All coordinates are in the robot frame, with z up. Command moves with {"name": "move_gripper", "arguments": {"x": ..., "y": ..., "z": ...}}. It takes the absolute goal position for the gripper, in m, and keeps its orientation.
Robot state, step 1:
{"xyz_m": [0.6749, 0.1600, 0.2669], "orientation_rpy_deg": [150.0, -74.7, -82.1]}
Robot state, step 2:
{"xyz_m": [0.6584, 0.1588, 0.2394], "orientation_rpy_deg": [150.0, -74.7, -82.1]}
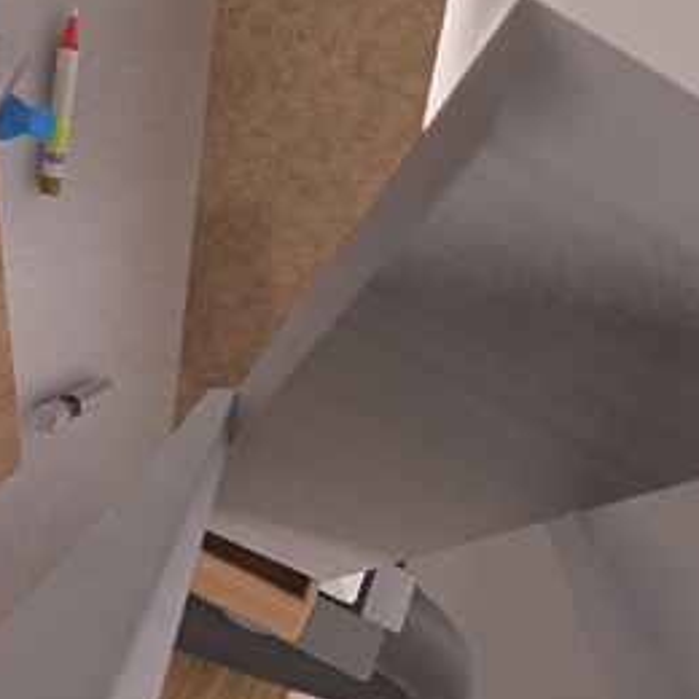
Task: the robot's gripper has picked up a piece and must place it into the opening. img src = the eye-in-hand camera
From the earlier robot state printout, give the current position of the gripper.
[0.6584, 0.1588, 0.2394]
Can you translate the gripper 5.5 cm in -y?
{"name": "move_gripper", "arguments": {"x": 0.6584, "y": 0.1038, "z": 0.2394}}
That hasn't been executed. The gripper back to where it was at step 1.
{"name": "move_gripper", "arguments": {"x": 0.6749, "y": 0.1600, "z": 0.2669}}
